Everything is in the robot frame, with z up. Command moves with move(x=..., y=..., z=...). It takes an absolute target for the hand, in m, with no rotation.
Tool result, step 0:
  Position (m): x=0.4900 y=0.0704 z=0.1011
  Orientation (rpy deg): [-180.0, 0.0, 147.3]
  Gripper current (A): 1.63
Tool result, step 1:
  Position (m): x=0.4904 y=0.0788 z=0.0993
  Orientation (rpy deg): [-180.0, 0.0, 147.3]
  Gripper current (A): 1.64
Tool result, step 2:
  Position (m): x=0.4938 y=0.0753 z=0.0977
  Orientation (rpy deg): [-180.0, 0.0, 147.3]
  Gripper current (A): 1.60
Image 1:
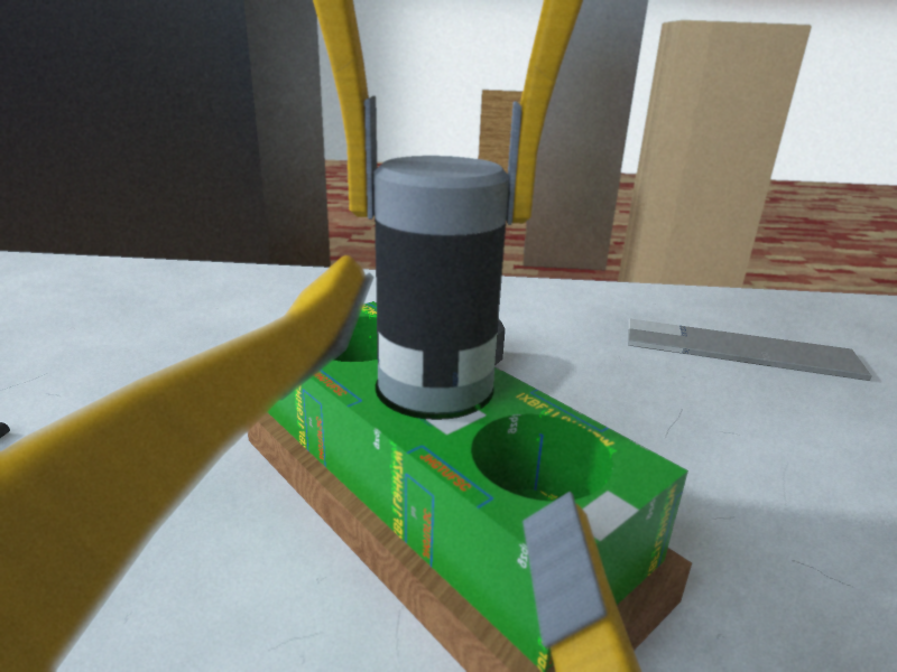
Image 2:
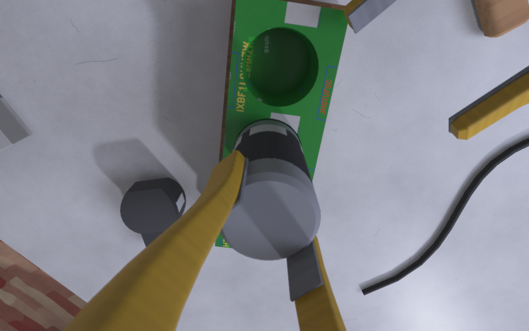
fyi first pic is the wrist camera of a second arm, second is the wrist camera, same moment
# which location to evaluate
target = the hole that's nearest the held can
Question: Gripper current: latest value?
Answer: 1.60 A
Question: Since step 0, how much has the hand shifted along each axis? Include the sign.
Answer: x=0.0038 y=0.0049 z=-0.0034
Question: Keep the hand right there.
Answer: move(x=0.4938, y=0.0753, z=0.0977)
